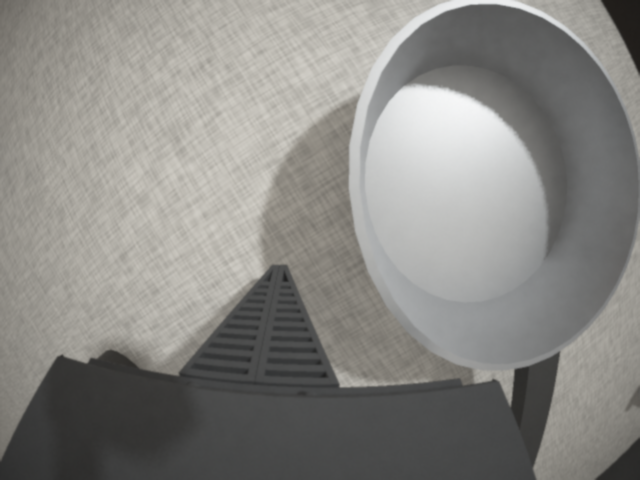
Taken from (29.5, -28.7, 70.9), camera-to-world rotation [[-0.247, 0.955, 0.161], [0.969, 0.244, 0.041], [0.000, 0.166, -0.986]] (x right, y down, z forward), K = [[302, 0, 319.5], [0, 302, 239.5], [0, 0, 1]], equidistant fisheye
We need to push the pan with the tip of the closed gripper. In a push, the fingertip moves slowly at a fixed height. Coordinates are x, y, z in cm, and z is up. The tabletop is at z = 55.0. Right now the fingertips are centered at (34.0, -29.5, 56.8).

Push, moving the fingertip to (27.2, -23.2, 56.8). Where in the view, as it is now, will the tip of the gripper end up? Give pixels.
(441, 174)

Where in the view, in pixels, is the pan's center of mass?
(503, 198)

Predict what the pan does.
It slides, and turns clockwise by about 10° (seen from above).

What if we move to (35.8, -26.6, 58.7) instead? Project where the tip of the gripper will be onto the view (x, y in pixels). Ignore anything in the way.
(329, 338)

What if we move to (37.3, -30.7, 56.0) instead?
(249, 322)
